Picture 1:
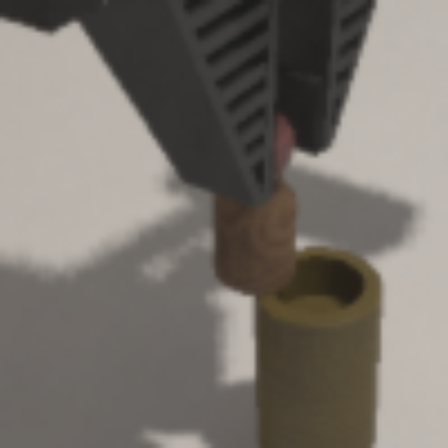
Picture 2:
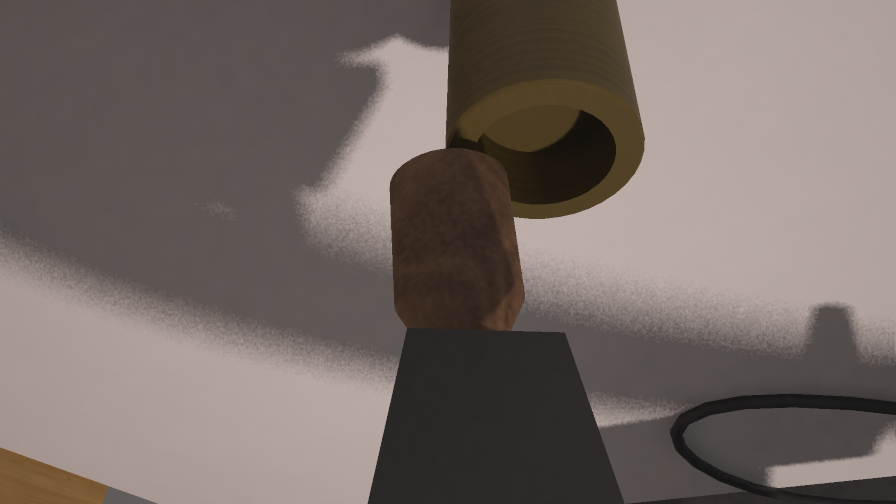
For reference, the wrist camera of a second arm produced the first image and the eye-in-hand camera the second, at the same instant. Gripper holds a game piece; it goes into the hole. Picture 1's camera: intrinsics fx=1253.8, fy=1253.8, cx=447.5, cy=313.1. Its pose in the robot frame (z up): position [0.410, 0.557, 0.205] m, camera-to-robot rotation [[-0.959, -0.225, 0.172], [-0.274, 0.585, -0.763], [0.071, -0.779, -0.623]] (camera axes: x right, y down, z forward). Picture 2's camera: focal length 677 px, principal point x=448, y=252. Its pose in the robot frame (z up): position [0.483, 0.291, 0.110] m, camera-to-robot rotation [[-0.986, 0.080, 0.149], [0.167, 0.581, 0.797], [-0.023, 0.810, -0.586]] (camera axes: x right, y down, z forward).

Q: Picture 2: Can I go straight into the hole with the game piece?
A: Not yet. Tilt the game piece's back end 5 degrees left and 6 degrees towards the camera, pivoting on its leading end. Move the game piece 13.4 mm right and 3.0 mm towards the camera. Then guide it straight in.
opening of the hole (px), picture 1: x=318, y=283
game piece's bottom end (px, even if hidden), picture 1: x=254, y=269
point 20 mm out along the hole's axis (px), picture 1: x=318, y=204
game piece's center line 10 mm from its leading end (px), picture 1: x=254, y=234
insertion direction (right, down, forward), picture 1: [-0.07, 0.78, 0.62]
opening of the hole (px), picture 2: x=543, y=159
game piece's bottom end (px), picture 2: x=448, y=183
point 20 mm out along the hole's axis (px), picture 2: x=553, y=279
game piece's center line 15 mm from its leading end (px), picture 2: x=457, y=276
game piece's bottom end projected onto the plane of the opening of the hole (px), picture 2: x=448, y=176
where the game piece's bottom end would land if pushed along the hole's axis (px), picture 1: x=254, y=273
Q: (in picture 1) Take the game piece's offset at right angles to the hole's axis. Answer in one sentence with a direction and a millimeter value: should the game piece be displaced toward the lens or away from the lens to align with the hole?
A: It should be displaced 3.5 mm toward the lens.
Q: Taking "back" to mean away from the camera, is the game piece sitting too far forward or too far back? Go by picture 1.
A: too far back
